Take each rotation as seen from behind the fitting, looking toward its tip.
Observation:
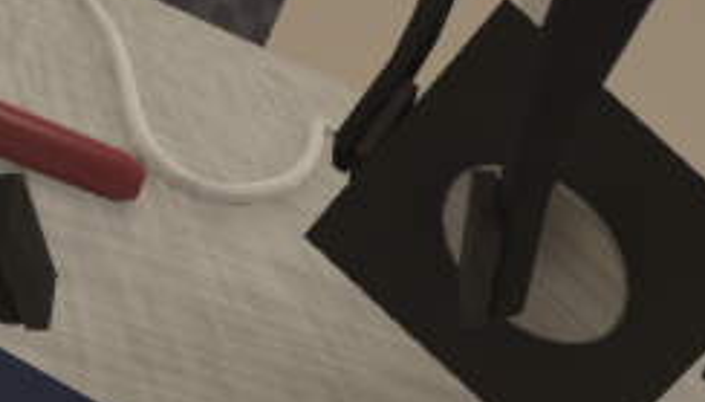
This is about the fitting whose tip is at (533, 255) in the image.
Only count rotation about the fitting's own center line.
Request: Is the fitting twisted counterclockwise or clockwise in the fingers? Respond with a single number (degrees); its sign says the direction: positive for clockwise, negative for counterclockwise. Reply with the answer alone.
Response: -13.2
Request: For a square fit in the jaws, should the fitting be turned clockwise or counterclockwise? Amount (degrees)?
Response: Clockwise, 13.2°
